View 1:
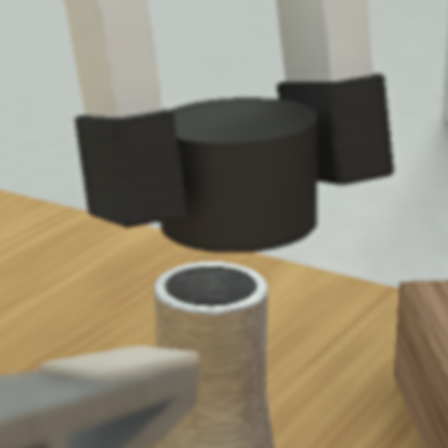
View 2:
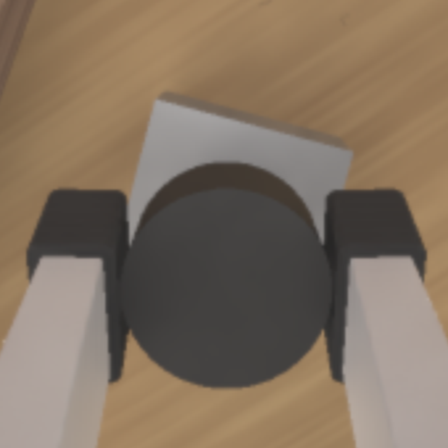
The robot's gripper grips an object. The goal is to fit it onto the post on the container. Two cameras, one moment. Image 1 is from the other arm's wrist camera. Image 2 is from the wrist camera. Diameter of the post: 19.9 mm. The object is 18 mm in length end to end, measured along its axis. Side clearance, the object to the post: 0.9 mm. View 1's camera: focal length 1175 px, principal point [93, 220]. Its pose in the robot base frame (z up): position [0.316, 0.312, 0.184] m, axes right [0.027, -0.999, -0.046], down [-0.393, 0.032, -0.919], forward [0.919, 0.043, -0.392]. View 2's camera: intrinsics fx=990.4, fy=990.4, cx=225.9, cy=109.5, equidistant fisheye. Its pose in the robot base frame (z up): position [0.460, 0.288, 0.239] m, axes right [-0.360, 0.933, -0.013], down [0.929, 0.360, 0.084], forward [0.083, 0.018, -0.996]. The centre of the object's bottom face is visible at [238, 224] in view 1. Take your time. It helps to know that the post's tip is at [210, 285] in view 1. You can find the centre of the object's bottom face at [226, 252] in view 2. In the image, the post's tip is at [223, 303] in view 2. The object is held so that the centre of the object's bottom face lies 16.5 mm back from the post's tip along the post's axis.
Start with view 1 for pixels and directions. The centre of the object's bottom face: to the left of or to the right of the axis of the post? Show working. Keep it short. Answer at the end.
Leading end at [238, 224], post at [210, 285]
Gap along the axis ≈ 16.5 mm
Pushed straight on, it lands at [238, 315]
Its miss has a component of 27.2 px to the right
Scale that way ≈ 5.93 px/mm
Offset = 27.2 / 5.93 = 4.6 mm
Final answer: right
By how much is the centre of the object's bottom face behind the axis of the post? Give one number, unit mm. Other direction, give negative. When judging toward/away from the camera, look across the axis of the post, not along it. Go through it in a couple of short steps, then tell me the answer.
View 1: leading end at [238, 224], post at [210, 285]
View 2: leading end at [226, 252], post at [223, 303]
Let g be the gap along the axis, d the offset away from view 1's camera, and s the offset to the right in view 1
s ≈ 4.6 mm
In view 1 it looks 9.8 mm out along the axis: 0.9 g + 0.44 d - 0.01 s = 9.8
In view 2 it looks -7.0 mm out along the axis: 0.28 g + 0.89 d - 0.36 s = -7.0
Solving: g = 16.4 mm, d = -11.2 mm
Final answer: -11.2
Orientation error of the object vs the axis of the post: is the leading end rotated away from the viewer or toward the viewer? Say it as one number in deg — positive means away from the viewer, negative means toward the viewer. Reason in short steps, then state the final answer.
If it were straight, the object would be seen about 67° from end-on
It's seen about 69° from end-on
Its back end leans 69 - 67 = 2° away from the viewer, so its leading end points toward the viewer
Final answer: -2
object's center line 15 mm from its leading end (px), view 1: [235, 134]
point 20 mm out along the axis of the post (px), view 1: [209, 178]
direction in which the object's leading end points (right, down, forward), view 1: [0.07, 0.93, 0.35]
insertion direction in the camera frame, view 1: [0.05, 0.92, 0.39]
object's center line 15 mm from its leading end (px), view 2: [226, 285]
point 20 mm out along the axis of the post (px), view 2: [221, 344]
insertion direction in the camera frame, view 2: [0.01, -0.08, 1.00]
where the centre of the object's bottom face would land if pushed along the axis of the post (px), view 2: [227, 227]
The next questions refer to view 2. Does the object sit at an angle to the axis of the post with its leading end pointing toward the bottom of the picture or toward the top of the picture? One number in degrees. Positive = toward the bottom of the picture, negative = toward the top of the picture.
-3
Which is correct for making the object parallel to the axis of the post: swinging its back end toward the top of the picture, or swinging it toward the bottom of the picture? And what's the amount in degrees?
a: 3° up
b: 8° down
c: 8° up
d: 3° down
a
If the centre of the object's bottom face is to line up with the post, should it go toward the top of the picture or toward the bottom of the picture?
down
